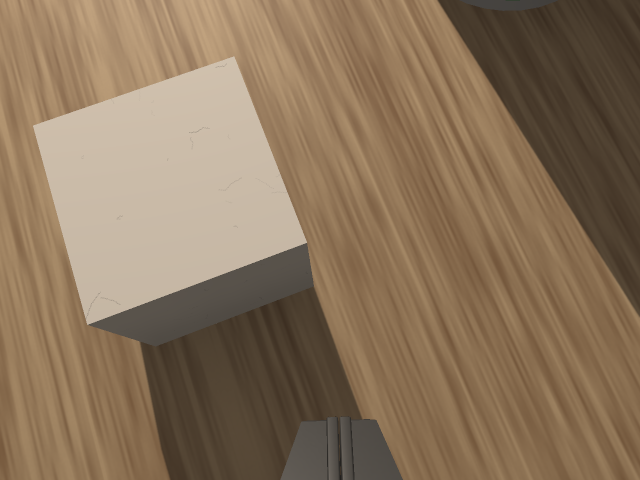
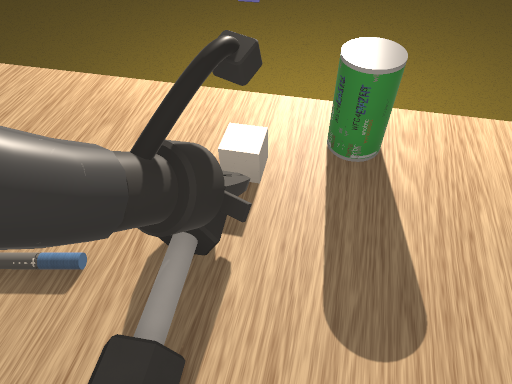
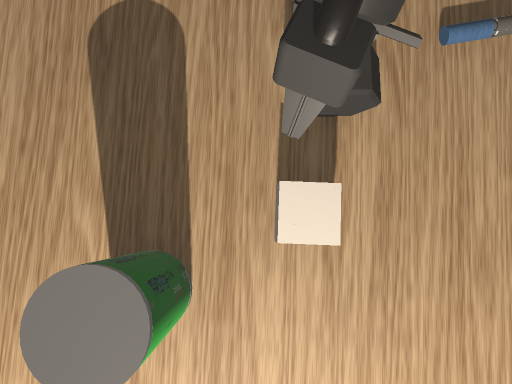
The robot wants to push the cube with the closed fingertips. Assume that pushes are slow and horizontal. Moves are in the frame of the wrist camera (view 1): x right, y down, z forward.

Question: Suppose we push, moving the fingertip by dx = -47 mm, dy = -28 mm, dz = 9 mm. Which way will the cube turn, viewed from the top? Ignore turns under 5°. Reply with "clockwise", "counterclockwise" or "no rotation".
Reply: clockwise

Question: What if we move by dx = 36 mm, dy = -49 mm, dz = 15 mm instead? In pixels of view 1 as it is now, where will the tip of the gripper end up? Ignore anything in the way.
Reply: (505, 188)

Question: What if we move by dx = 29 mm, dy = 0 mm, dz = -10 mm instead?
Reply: (505, 457)
